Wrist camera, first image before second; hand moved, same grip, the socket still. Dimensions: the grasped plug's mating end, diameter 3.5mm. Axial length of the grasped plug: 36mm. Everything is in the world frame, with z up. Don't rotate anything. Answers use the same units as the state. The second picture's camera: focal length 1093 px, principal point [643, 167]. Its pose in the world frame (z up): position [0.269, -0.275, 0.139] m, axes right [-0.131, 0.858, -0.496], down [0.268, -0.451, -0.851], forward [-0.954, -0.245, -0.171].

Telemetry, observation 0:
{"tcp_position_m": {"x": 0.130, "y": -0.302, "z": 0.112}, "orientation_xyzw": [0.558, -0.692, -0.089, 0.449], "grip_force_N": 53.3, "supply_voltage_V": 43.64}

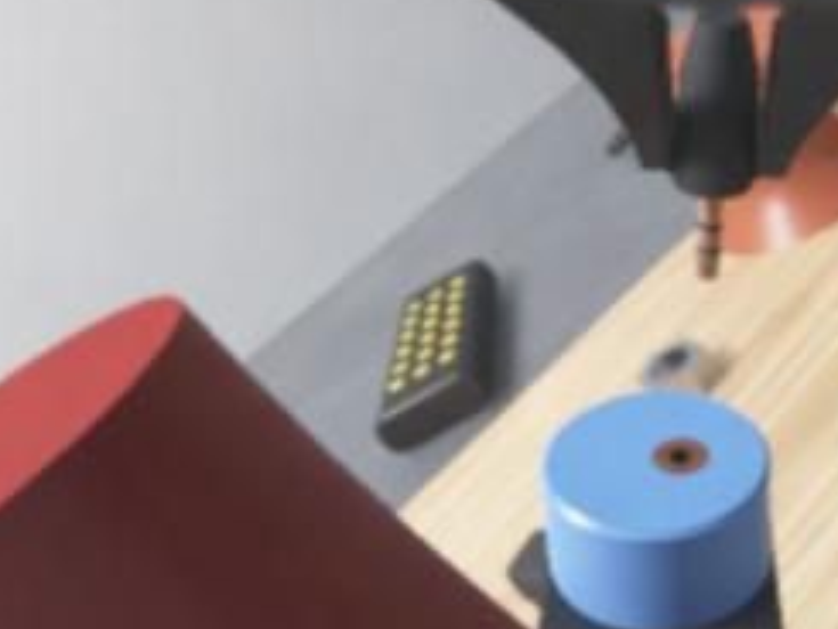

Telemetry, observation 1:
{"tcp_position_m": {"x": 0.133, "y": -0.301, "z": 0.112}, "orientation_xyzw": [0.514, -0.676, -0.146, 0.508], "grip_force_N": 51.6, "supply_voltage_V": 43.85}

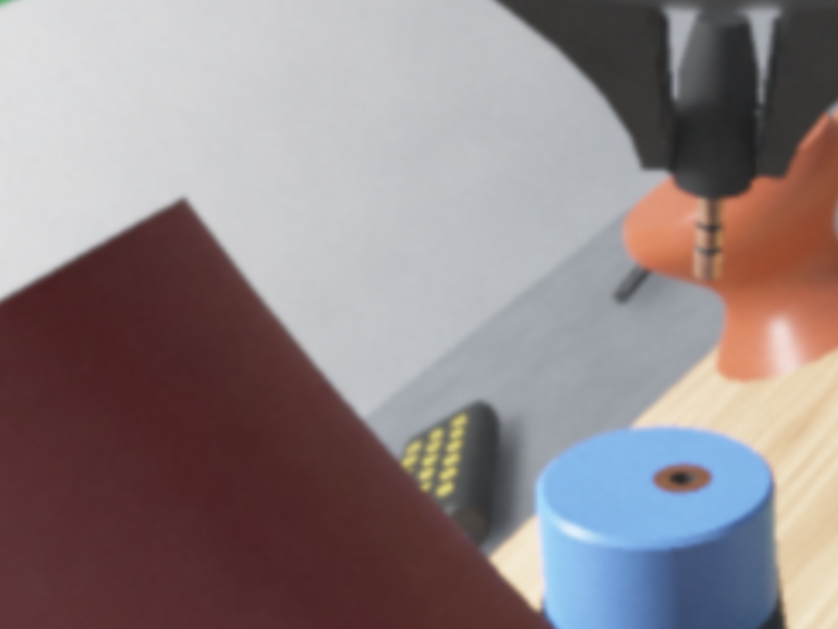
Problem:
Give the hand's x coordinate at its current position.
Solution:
0.133
